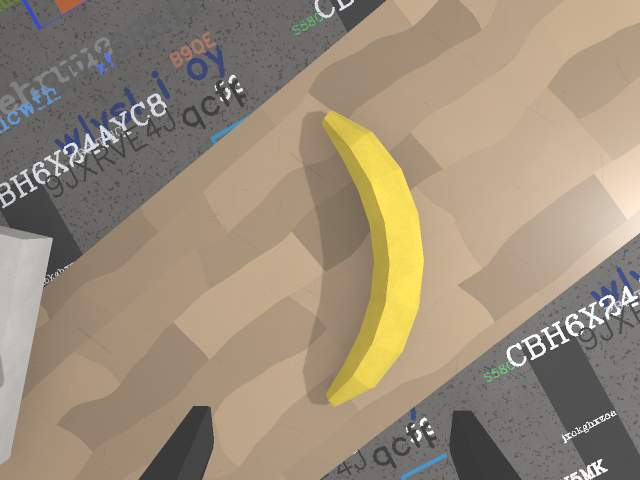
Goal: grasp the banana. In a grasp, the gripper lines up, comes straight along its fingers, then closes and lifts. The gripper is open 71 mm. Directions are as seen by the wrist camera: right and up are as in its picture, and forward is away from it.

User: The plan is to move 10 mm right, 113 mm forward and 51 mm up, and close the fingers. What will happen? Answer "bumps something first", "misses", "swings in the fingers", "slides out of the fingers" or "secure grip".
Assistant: bumps something first

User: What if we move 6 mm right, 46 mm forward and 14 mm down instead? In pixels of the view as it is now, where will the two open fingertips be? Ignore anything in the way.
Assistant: (255, 405) and (427, 408)

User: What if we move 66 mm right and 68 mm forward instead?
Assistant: (391, 357) and (544, 358)

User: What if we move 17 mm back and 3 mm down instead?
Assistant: (194, 467) and (473, 472)

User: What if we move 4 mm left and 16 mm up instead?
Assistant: (198, 370) and (436, 373)
